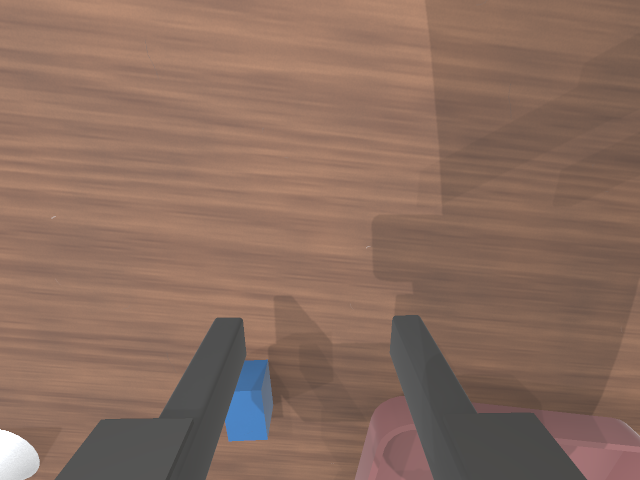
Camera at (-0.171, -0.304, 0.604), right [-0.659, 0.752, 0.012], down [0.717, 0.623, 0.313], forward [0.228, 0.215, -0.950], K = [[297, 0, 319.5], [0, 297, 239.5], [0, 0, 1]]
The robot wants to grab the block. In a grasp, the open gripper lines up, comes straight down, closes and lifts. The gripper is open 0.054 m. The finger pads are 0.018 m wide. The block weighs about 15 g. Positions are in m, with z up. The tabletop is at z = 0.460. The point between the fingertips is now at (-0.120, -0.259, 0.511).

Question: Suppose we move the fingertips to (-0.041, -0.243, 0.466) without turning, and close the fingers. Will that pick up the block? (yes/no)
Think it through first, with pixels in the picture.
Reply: Open fingertips: (204, 391) and (296, 389)
Their height above the table: 0.006 m
Way in: clear.
The fingers overlap it by 0.017 m from their tips.
Width at the pads: 0.021 m
Once gripped, the pads press on it head-on.
Weight: about 15 g
Center of mass: (248, 399), 0.000 m horizontally from the middle of where it's gripped
The pads can hold that.
Answer: yes

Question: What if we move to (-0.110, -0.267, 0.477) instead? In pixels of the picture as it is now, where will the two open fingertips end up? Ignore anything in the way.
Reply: (235, 296) and (347, 295)

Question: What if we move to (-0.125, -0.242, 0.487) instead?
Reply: (292, 318) and (411, 316)
